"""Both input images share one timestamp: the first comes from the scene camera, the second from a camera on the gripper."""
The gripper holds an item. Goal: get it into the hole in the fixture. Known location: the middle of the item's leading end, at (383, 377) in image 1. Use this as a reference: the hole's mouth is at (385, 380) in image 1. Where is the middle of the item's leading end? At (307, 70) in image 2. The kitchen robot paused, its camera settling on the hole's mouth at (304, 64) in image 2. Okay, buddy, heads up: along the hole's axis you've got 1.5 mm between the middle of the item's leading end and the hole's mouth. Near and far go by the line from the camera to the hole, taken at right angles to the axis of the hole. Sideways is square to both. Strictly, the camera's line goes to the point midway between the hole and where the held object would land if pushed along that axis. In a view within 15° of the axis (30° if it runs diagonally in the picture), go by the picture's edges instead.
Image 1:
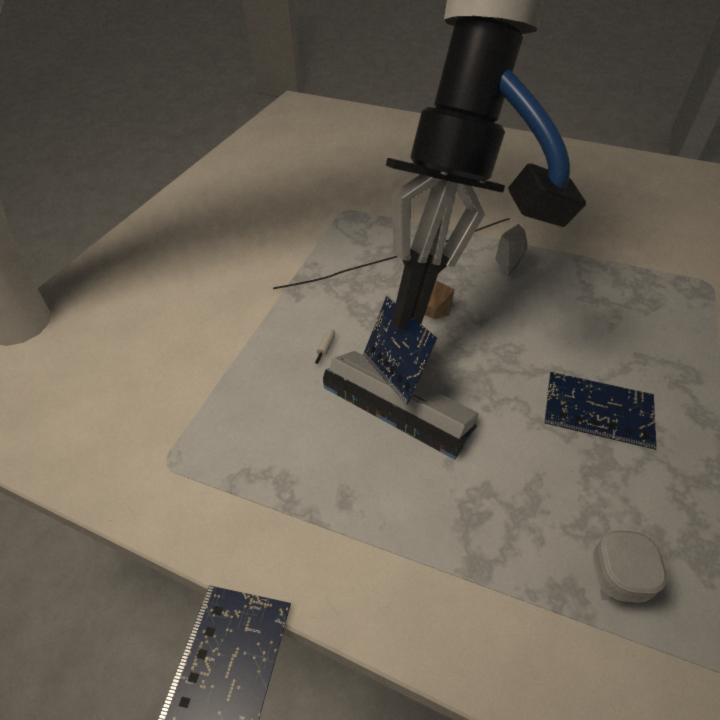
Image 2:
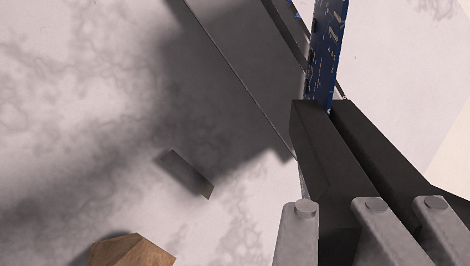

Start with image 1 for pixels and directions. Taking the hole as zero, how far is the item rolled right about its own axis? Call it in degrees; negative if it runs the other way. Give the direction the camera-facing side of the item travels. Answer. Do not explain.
-35.5
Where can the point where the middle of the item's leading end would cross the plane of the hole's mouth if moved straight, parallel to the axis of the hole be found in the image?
(382, 379)
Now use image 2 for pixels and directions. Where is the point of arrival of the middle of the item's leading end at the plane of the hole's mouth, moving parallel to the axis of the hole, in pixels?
(306, 69)
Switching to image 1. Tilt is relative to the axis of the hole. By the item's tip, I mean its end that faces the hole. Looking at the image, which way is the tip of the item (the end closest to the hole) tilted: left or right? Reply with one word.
left
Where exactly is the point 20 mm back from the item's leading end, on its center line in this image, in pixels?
(391, 358)
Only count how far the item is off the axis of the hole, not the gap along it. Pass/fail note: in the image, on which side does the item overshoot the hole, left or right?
Left
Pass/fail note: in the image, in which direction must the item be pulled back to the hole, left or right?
Right
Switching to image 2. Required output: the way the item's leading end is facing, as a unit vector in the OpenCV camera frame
[0.08, -0.48, 0.87]
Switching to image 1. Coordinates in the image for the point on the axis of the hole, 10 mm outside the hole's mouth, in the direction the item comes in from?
(388, 370)
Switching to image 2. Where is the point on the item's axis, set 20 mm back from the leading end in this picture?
(311, 84)
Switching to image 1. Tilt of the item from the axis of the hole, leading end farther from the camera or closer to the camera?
closer
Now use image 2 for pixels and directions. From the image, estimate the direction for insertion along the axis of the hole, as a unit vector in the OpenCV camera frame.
[-0.01, -0.48, 0.88]
